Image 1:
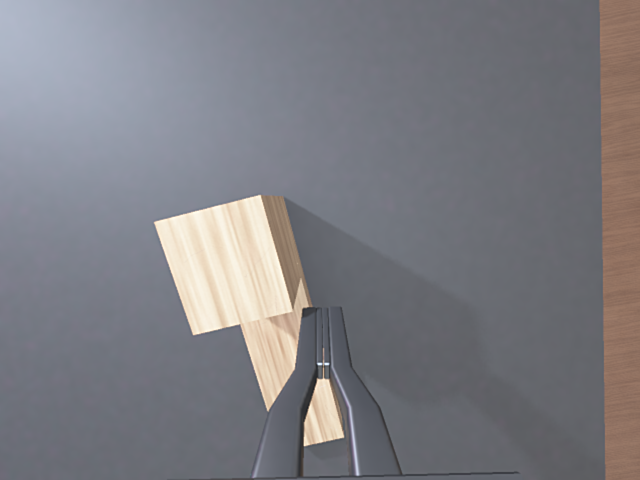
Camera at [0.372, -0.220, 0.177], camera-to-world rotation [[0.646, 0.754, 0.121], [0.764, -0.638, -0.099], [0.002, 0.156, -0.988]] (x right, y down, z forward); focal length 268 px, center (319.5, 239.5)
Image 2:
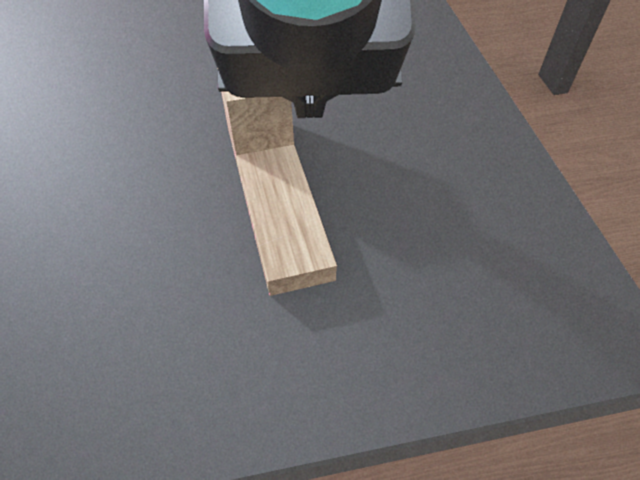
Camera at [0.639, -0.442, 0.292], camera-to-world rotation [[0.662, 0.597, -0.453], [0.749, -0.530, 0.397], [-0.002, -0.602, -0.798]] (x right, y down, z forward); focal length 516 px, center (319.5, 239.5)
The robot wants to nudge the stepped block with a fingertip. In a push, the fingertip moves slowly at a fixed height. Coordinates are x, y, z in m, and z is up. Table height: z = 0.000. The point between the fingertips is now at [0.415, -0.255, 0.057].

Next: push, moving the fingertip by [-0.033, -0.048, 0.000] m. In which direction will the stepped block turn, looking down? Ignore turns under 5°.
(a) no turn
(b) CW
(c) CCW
a

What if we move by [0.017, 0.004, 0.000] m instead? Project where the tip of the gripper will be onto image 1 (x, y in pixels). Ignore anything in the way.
[351, 335]

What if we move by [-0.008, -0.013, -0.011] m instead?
[291, 310]

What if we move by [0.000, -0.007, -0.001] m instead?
[310, 323]

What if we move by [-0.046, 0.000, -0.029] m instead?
[268, 233]
